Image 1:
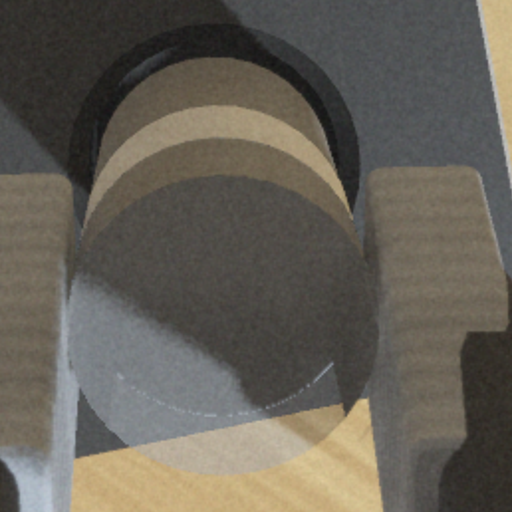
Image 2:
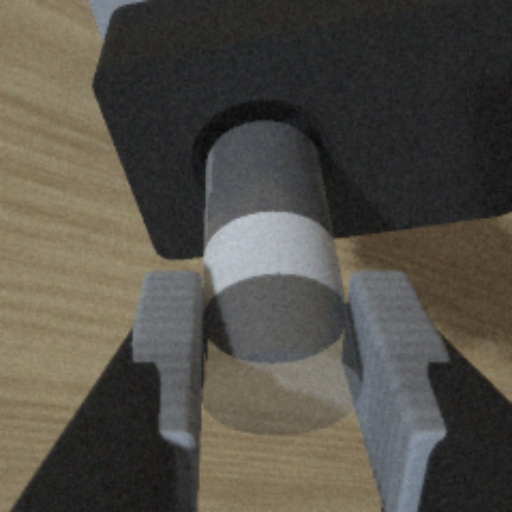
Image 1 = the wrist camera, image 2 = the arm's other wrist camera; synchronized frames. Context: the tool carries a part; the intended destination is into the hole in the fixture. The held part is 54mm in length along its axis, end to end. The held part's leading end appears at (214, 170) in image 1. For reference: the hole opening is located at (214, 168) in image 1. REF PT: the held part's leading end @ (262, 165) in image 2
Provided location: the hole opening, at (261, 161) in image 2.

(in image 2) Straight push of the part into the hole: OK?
Yes. It's lined up and straight, so push it straight in.
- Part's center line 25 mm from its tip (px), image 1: (217, 232)
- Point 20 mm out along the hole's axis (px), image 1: (216, 216)
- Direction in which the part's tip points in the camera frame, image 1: [-0.01, -0.24, 0.97]
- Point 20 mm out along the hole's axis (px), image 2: (267, 228)
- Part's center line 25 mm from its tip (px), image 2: (269, 253)
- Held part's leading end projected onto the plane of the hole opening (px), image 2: (261, 161)
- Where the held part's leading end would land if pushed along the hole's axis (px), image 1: (214, 167)
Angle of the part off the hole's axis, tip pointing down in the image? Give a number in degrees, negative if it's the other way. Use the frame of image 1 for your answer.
0
